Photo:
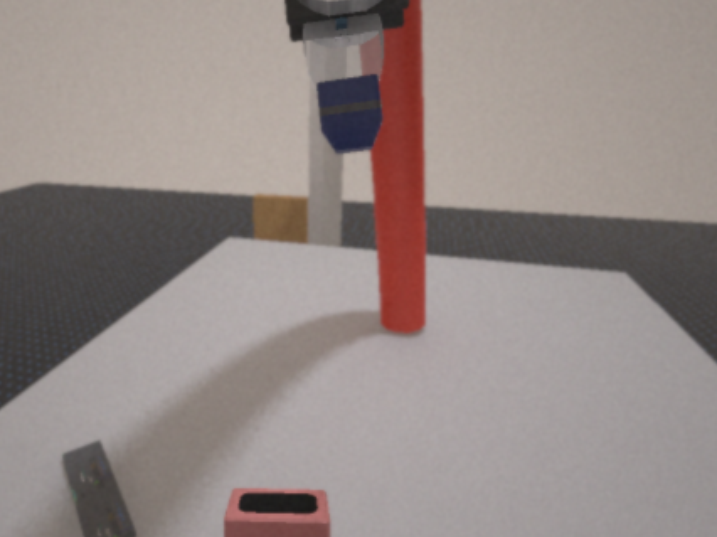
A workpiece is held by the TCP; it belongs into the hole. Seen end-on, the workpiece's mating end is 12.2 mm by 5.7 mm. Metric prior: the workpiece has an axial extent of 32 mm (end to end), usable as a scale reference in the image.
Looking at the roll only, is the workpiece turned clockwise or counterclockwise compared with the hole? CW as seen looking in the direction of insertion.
Clockwise

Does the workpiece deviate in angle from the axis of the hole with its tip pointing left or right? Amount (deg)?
Right, 6°

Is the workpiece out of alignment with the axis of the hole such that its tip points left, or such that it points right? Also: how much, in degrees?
Right, 6°

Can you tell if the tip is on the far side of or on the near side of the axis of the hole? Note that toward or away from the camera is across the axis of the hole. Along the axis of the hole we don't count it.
Far side

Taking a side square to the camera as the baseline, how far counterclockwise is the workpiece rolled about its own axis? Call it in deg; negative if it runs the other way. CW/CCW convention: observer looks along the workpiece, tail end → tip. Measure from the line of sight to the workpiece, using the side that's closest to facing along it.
3

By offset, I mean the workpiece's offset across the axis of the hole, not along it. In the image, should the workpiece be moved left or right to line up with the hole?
Left
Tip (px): (354,150)
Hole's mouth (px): (278,502)
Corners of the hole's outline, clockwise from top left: (241,491), (316,493), (318,514), (236,512)
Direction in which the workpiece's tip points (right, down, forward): [0.10, 0.99, -0.05]
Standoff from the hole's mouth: 65.0 mm
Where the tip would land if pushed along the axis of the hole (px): (356,483)
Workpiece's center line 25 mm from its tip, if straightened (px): (353,28)
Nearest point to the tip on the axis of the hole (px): (278,140)
